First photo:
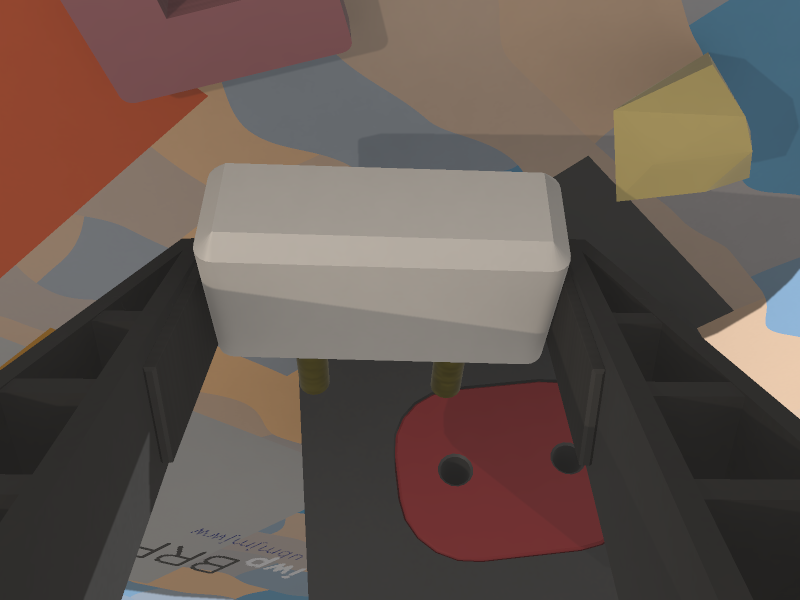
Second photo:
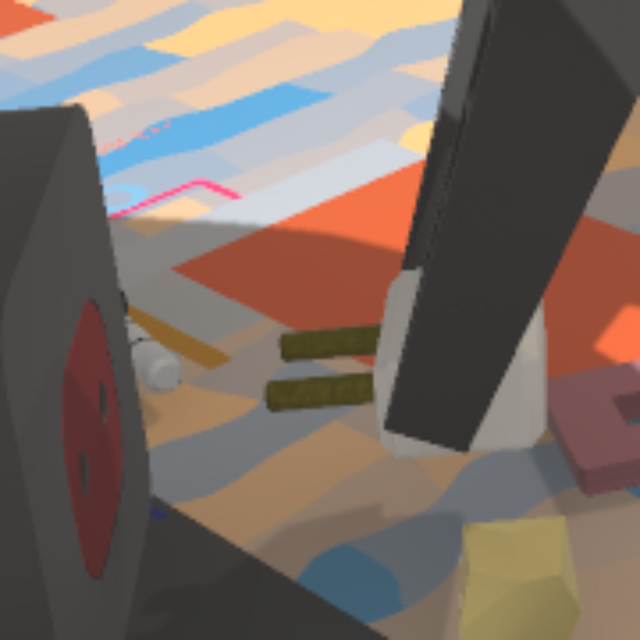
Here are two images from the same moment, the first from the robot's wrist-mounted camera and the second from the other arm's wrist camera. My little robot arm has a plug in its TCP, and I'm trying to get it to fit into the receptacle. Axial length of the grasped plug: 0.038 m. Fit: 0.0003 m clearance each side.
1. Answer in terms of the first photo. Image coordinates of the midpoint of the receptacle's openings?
(512, 463)

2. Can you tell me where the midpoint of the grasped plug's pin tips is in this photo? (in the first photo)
(380, 385)

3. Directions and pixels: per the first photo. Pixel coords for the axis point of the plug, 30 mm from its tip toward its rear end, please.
(383, 252)

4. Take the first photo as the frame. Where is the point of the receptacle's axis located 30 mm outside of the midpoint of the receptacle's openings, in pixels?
(536, 368)

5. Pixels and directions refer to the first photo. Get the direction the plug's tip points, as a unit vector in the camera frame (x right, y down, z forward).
[-0.03, 0.60, 0.80]

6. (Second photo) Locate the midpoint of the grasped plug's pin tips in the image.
(274, 371)

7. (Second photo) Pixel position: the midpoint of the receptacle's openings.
(94, 436)

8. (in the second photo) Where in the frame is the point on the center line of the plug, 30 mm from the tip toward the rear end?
(483, 353)

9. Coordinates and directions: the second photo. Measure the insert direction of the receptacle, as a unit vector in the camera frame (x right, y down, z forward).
[-1.00, 0.10, 0.01]

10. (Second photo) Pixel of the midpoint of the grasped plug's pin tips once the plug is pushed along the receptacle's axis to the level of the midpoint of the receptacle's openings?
(118, 386)

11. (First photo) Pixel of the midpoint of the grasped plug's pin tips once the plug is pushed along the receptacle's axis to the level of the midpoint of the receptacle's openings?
(382, 453)

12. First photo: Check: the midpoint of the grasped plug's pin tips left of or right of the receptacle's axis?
left

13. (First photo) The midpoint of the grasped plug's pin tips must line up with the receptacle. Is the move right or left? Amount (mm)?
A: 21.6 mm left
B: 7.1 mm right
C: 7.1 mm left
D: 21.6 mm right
D

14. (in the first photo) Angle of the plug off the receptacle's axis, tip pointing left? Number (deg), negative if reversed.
2

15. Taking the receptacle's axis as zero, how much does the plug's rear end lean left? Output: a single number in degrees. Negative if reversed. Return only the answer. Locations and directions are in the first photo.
-2

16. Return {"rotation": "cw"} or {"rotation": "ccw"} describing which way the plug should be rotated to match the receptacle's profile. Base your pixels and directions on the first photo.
{"rotation": "ccw"}

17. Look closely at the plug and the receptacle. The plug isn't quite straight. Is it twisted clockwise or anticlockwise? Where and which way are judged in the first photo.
clockwise

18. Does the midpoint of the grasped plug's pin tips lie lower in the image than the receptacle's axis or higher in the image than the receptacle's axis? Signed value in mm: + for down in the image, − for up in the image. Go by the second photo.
-6.4

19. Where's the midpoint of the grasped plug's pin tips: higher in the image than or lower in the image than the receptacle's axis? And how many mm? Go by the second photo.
higher, 6.4 mm
